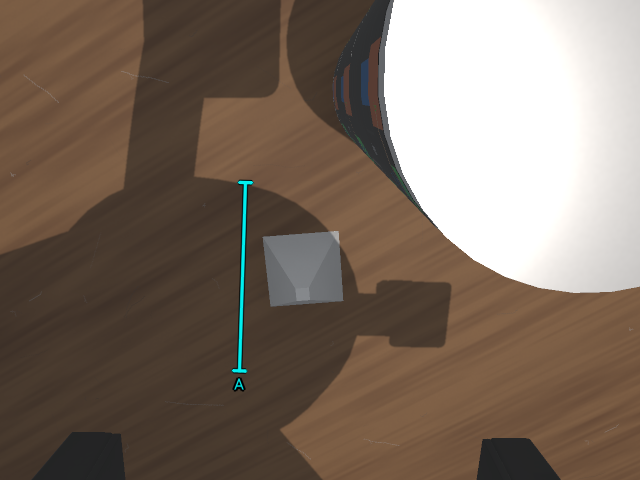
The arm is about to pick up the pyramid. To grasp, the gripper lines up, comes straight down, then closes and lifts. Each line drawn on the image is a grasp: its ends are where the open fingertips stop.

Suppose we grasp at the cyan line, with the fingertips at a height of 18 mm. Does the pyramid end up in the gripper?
No
